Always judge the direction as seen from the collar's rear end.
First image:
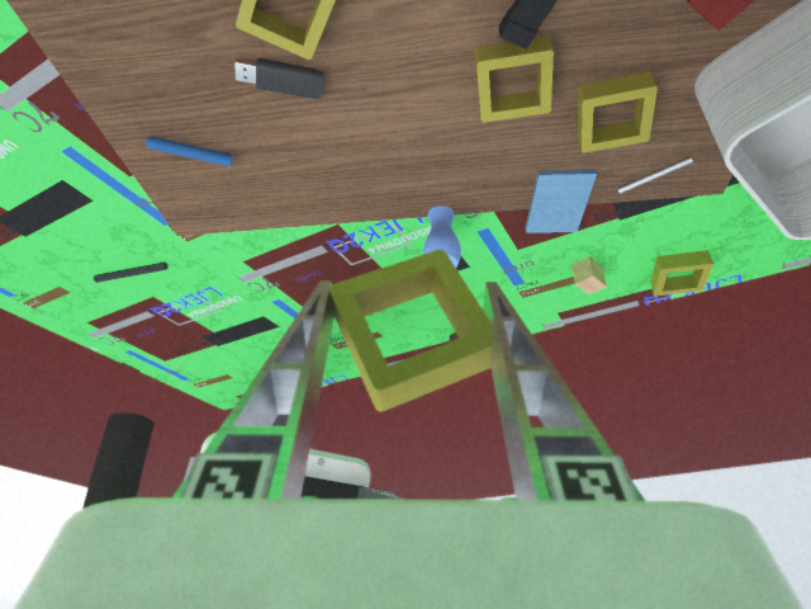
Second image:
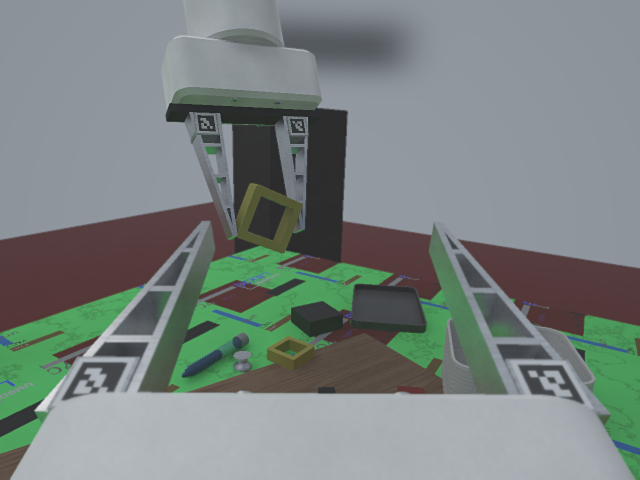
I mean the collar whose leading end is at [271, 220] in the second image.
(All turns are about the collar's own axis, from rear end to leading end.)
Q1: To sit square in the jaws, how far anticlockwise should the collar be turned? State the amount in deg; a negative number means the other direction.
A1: -24
